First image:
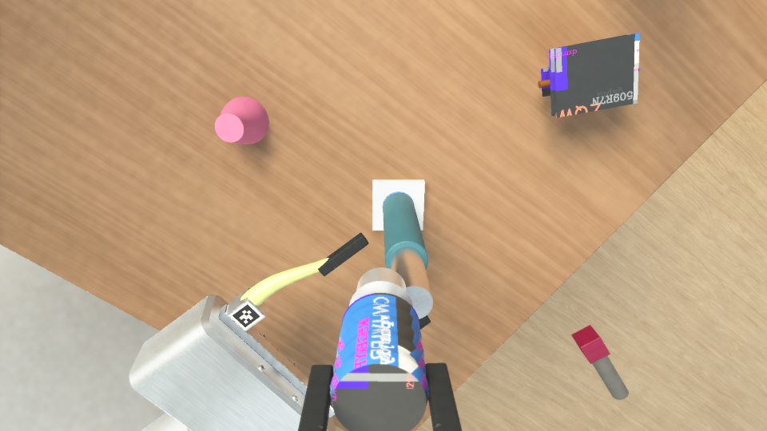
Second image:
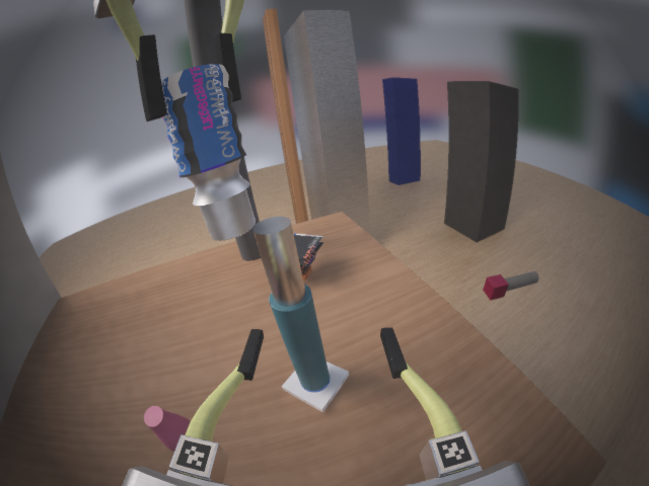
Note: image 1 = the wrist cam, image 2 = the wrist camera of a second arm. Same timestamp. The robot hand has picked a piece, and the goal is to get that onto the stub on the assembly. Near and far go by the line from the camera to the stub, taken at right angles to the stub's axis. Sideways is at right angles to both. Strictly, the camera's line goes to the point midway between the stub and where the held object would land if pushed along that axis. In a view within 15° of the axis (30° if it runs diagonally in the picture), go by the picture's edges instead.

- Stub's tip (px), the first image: (413, 303)
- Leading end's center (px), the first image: (381, 289)
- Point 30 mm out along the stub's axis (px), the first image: (419, 339)
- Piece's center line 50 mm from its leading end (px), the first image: (380, 351)
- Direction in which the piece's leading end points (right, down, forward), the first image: [0.00, -0.31, 0.95]
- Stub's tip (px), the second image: (271, 224)
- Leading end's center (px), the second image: (233, 228)
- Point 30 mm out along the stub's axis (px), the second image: (259, 169)
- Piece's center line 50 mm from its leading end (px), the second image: (203, 130)
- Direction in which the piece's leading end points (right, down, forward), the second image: [0.16, 0.85, 0.50]
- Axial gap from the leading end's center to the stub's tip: 4.4 mm
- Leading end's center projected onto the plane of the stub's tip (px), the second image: (235, 236)
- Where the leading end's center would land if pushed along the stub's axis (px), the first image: (381, 285)
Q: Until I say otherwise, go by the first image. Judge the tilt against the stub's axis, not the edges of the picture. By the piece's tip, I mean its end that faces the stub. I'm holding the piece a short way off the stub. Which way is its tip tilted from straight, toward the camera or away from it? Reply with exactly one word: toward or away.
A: away
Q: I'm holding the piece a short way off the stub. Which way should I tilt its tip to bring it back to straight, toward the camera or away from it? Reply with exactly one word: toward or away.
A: toward
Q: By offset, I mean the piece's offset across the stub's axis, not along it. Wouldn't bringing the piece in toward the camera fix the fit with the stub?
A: No
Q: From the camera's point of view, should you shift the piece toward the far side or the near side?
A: The far side
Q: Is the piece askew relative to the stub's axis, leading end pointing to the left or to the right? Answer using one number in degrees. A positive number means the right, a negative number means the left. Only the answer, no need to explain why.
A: 1
